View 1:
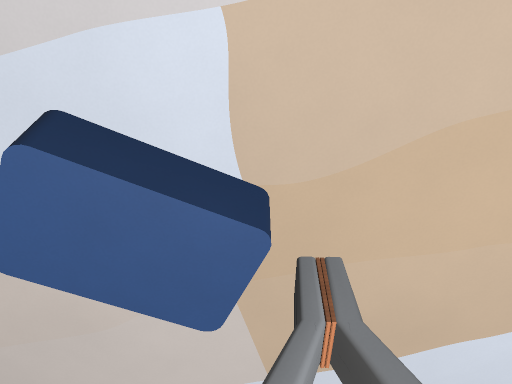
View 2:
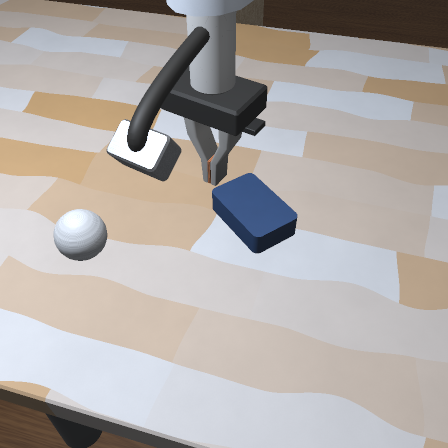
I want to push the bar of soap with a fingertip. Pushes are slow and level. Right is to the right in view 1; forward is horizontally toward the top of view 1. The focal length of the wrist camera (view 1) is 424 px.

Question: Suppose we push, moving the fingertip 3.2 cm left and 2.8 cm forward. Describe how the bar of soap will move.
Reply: It slides, and turns counterclockwise by about 15° (seen from above).

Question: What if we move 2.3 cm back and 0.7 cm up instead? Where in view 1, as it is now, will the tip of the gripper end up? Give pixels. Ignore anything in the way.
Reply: (314, 334)

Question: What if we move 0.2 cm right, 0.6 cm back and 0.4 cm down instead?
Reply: (320, 281)
